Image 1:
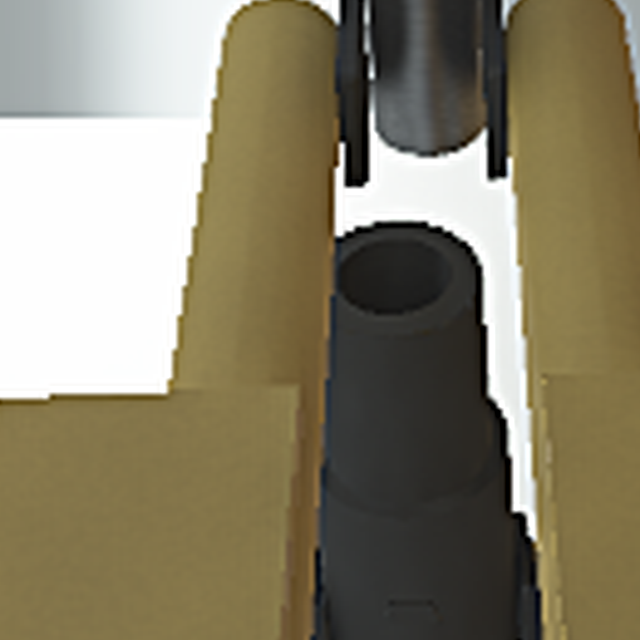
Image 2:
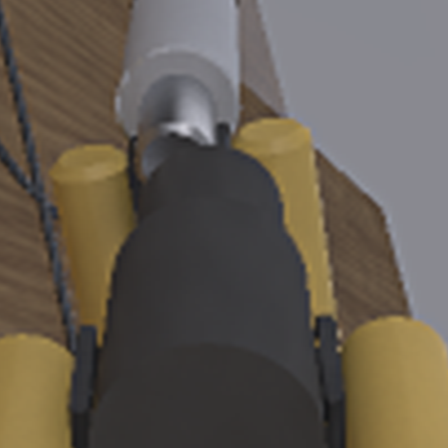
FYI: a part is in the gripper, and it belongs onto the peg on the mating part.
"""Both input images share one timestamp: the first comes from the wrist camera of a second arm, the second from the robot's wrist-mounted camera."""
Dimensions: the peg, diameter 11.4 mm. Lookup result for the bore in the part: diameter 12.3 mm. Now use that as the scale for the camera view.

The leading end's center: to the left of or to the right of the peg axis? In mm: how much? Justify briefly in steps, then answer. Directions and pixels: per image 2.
Leading end at (210, 212), peg at (174, 163)
Gap along the axis ≈ 18.1 mm
Pushed straight on, it lands at (210, 166)
Its miss has a component of 36.5 px to the right
Scale that way ≈ 7.15 px/mm
Offset = 36.5 / 7.15 = 5.1 mm
So: 5.1 mm right

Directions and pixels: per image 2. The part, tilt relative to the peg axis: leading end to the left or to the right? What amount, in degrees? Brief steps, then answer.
Leading end at (210, 212)
50 mm back along its center line: (208, 383)
If it were straight, that would be at (208, 383)
The difference has a component of 0.1 px to the left
At about 9.57 px/mm, that's 0.1 / 9.57 = 0.0 mm
Its rear end leans asin(0.0 / 50) = 0° that way
So: 0°

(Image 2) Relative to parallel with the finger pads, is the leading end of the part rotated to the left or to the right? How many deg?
0°
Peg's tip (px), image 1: (430, 131)
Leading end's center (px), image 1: (393, 275)
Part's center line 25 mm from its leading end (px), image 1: (407, 440)
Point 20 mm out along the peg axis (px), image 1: (440, 279)
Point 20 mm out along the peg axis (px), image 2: (170, 214)
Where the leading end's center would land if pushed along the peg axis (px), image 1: (382, 141)
